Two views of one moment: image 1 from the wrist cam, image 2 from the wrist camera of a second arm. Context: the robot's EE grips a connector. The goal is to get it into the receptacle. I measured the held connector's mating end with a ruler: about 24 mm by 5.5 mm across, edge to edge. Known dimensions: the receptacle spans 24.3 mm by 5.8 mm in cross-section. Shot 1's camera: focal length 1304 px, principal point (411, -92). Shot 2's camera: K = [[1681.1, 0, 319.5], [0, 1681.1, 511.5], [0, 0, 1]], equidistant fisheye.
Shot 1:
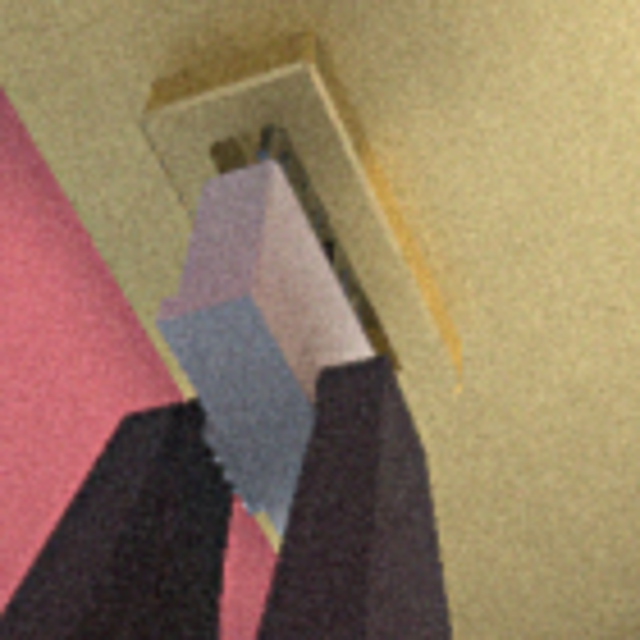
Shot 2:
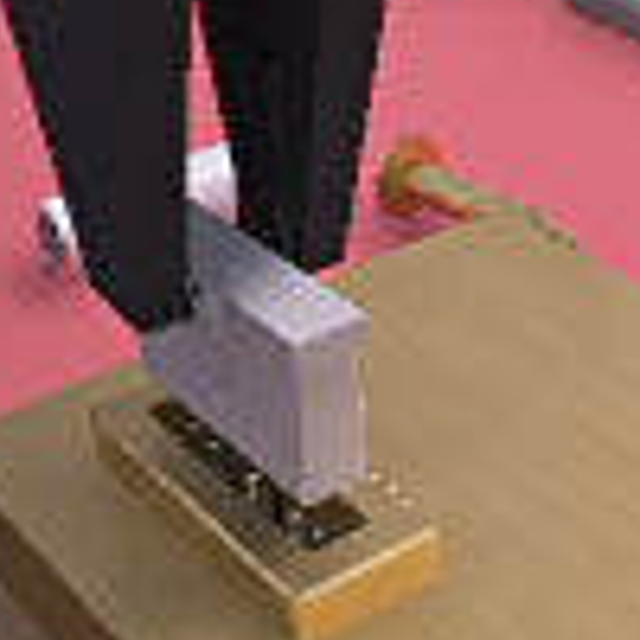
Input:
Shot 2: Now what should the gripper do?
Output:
It's lined up and straight, so slide it straight in.
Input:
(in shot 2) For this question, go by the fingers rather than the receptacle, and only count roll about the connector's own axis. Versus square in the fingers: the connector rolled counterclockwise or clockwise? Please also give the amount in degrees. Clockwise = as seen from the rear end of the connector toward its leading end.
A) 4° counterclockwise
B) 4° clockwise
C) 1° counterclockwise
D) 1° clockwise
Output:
A
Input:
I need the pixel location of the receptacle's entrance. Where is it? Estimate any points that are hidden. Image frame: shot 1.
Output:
(309, 263)
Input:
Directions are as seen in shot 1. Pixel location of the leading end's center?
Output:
(306, 299)
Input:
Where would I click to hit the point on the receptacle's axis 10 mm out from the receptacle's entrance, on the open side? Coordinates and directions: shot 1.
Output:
(298, 362)
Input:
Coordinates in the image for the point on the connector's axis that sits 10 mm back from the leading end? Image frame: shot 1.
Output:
(295, 406)
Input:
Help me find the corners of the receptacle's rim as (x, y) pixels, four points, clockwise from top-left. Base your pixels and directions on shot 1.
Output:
(205, 145), (281, 121), (404, 371), (334, 391)
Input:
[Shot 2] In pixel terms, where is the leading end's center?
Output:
(248, 422)
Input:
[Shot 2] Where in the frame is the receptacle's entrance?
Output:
(251, 462)
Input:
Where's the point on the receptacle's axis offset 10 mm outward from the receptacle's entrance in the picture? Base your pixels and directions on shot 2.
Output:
(240, 356)
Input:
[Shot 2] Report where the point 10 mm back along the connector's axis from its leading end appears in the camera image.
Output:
(236, 313)
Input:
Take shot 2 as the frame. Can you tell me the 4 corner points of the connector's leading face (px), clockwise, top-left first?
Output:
(140, 370), (197, 346), (368, 481), (306, 510)
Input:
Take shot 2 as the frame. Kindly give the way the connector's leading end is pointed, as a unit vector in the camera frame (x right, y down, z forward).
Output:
[0.06, 0.78, 0.62]
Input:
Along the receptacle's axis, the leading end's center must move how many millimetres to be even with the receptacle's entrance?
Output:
4 mm
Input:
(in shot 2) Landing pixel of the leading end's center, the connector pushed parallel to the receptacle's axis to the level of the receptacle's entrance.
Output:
(252, 462)
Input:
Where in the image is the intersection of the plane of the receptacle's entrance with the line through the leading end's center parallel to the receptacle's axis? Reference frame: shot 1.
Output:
(309, 263)
